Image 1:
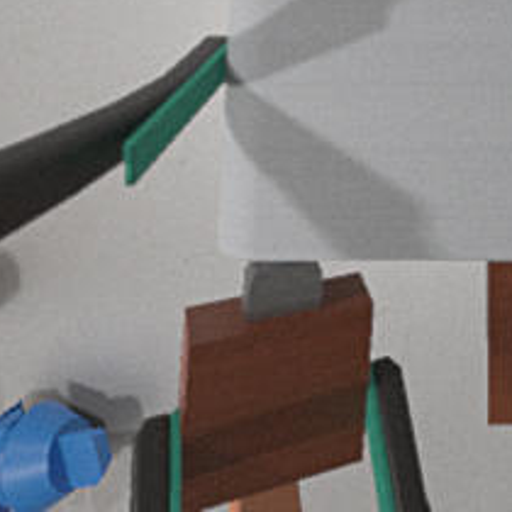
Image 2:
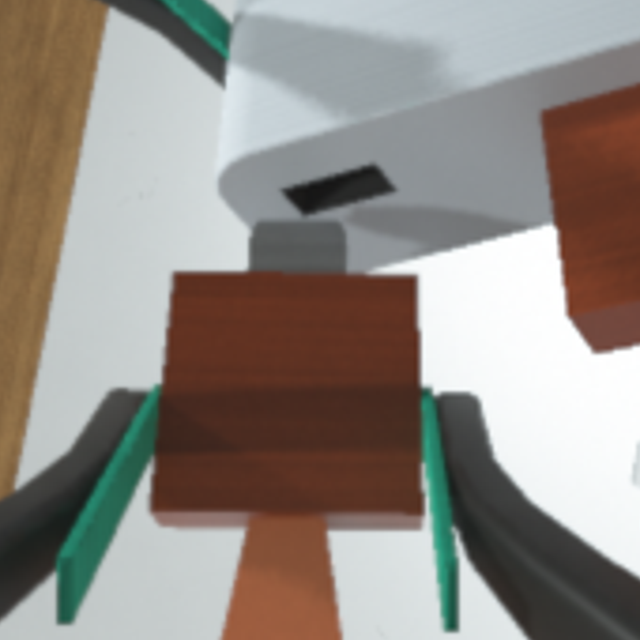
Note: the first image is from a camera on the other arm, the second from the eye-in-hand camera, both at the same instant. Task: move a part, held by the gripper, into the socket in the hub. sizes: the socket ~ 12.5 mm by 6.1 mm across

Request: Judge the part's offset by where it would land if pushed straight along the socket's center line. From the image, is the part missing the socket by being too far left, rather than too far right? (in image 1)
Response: Yes
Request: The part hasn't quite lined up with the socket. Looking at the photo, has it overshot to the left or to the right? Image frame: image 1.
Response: It has overshot to the left.
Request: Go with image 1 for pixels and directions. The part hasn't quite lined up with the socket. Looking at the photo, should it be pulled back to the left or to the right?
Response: It should be pulled back to the right.
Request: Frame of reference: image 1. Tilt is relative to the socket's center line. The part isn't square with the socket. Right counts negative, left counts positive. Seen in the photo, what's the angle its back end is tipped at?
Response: 2°
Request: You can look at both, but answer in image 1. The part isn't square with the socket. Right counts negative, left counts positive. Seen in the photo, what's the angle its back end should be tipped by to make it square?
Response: -2°
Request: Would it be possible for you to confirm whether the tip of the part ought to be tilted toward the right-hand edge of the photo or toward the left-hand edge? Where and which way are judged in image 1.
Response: It ought to be tilted toward the left-hand edge.
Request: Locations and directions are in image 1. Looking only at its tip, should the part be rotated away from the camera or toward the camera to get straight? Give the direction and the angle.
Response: Away from the camera, 10°
